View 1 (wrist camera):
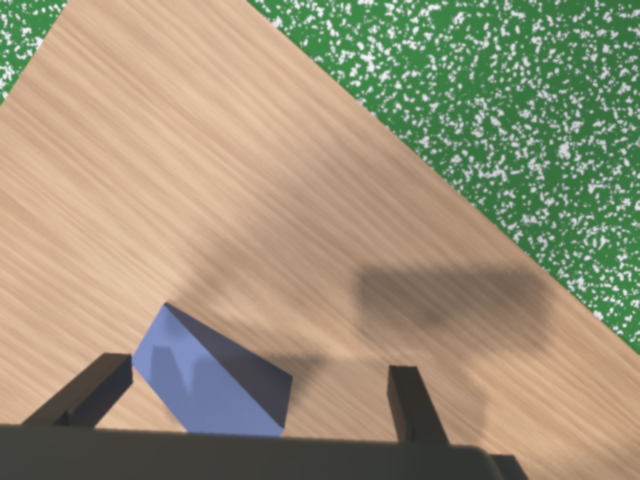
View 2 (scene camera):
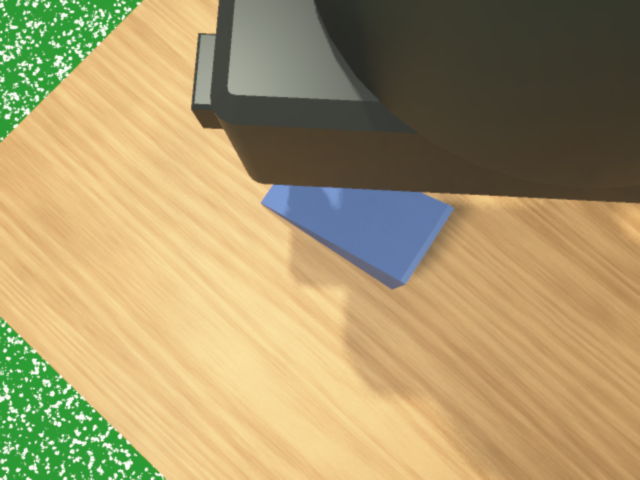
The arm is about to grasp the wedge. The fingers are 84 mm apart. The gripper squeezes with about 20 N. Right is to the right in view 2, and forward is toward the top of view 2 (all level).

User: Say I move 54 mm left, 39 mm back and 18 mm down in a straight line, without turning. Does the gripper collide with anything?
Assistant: Yes.
